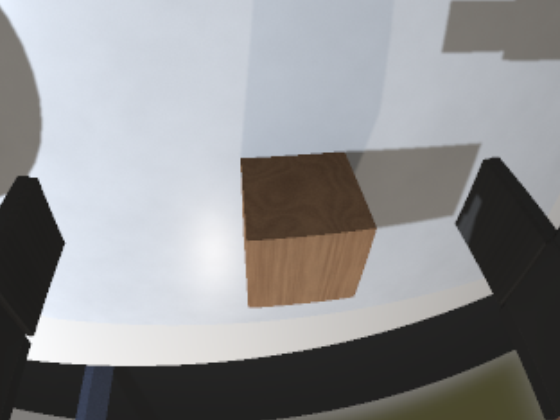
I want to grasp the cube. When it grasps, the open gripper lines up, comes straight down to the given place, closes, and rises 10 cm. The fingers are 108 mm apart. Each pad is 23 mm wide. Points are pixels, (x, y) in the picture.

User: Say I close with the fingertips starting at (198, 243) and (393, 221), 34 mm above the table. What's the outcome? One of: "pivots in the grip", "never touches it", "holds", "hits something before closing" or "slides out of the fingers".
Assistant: holds
